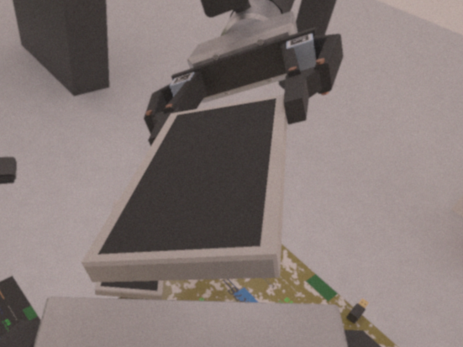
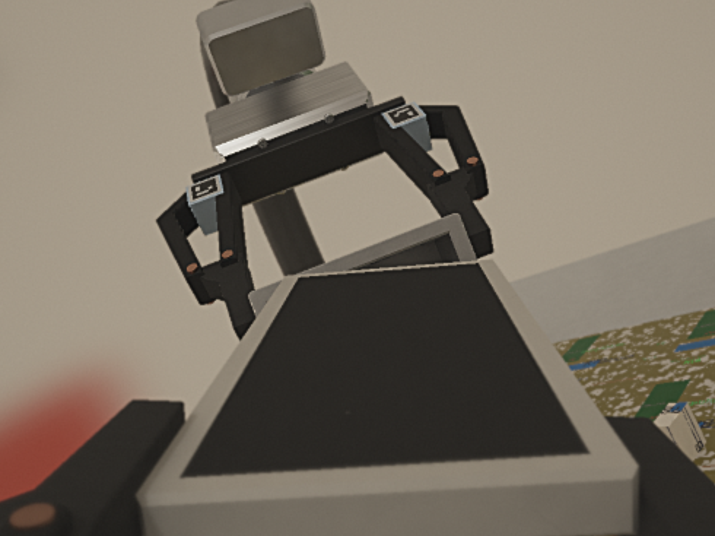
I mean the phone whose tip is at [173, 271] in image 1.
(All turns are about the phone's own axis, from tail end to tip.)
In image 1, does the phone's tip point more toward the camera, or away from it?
Toward
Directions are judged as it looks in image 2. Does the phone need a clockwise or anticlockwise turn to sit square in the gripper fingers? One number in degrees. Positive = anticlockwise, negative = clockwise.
-6
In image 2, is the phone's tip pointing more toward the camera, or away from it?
Away
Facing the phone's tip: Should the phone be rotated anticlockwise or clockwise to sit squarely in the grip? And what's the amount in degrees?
6° anticlockwise
